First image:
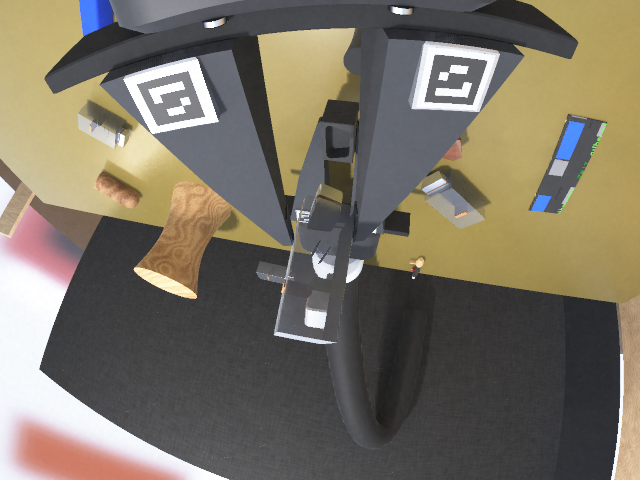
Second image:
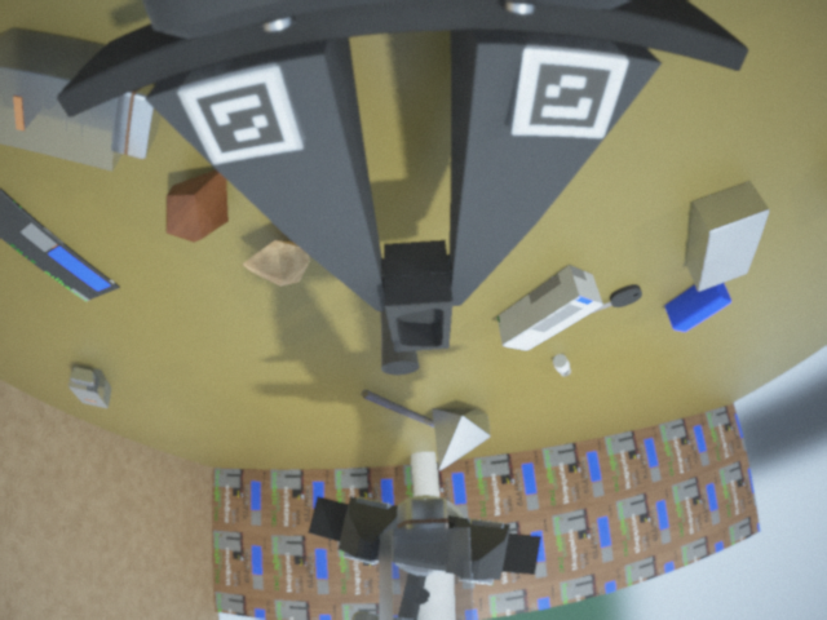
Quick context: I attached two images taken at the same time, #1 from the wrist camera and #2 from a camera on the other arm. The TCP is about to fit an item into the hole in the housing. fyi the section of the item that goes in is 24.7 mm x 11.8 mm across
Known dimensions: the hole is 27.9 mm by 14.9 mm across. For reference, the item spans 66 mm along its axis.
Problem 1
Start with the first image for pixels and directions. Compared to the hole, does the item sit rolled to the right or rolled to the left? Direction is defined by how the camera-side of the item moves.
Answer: right
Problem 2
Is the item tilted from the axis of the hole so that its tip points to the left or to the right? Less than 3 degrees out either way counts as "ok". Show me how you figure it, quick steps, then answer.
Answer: Tip at (327, 198)
50 mm back along its center line: (308, 301)
If it were straight, that would be at (304, 297)
The difference has a component of 5.2 px to the right
At about 2.44 px/mm, that's 5.2 / 2.44 = 2.1 mm
Its rear end leans asin(2.1 / 50) = 2° that way, so its tip points to the left
Answer: ok
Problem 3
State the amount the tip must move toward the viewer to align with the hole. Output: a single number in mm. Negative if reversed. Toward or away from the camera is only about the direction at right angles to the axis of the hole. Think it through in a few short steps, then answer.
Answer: The first image: tip at (327, 198), hole at (337, 143)
The second image: tip at (419, 503), hole at (420, 330)
Let g be the gap along the axis, d the offset away from the first image's camera, and s the offset to the right in the first image
s ≈ 1.3 mm
In the first image it looks 26.2 mm out along the axis: 0.69 g + 0.72 d = 26.2
In the second image it looks 55.5 mm out along the axis: 0.89 g - 0.44 d - 0.07 s = 55.5
Solving: g = 54.6 mm, d = -15.9 mm
Answer: -15.9
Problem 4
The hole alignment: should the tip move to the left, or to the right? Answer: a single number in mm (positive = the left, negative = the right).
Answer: 1.3
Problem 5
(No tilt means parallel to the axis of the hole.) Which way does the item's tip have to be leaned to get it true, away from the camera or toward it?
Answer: Away
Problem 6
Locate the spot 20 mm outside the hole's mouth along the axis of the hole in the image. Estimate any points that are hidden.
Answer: (332, 166)
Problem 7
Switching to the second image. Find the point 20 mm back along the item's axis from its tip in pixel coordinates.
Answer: (420, 564)
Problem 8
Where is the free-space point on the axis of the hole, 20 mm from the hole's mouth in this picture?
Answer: (424, 388)
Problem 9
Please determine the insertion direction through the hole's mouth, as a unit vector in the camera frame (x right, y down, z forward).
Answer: [-0.05, -0.87, 0.49]
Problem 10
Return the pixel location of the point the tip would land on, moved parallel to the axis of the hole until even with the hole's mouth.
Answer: (411, 350)
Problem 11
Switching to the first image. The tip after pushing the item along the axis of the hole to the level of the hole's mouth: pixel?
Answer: (344, 125)
